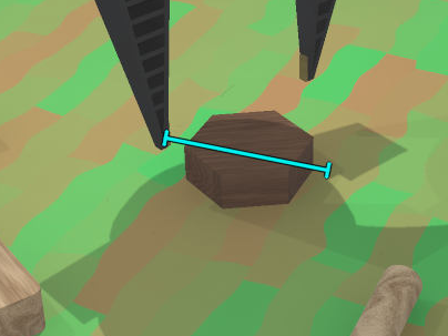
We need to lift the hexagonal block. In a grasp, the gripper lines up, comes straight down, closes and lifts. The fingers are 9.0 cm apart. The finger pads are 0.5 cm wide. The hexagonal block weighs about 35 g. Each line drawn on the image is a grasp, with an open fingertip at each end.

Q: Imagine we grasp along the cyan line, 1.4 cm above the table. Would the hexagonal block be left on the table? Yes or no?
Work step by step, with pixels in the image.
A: Open fingertips: [165, 138] and [327, 170]
Way in: clear.
The fingers overlap it by 0.6 cm from their tips.
Width at the pads: 5.7 cm
Once gripped, the pads press on it head-on.
Weight: about 35 g
Center of mass: [249, 158], 0.2 cm horizontally from the middle of where it's gripped
The pads can hold that.
Answer: No
